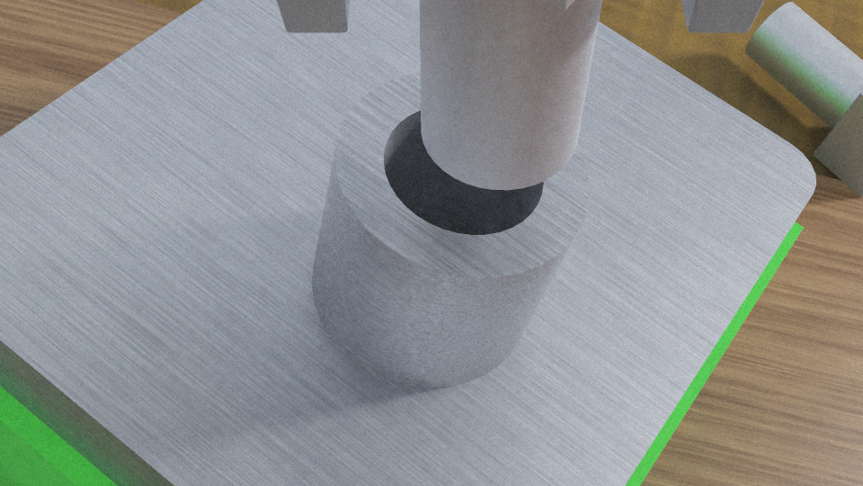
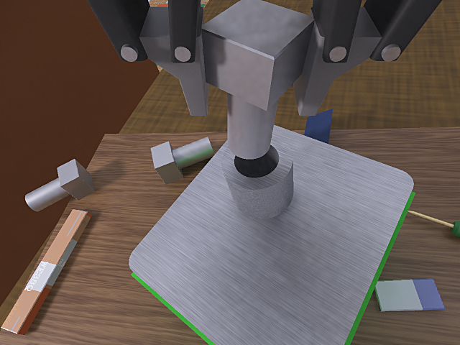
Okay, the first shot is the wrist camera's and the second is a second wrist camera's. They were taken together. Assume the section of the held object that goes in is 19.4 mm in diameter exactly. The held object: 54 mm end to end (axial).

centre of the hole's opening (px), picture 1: (464, 167)
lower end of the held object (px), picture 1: (499, 128)
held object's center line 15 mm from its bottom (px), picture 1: (506, 38)
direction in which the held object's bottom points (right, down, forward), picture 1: [0.00, 0.57, 0.82]
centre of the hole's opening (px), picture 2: (256, 159)
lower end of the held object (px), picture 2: (248, 142)
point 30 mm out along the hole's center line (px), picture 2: (247, 112)
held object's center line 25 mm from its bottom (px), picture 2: (252, 99)
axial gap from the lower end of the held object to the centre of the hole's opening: 10.5 mm
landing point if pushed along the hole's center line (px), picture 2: (251, 156)
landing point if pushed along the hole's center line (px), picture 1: (479, 180)
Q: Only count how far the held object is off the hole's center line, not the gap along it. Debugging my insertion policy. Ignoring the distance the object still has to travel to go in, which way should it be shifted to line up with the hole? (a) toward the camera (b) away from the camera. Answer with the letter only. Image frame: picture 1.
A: b
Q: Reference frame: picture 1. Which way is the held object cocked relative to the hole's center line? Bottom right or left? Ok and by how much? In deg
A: 11° right
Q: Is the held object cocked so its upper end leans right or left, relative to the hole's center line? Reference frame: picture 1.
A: left
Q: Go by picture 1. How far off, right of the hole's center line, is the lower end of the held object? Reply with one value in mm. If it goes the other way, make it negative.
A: 2.5
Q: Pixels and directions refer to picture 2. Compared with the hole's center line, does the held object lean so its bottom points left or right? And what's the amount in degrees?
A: 11° left
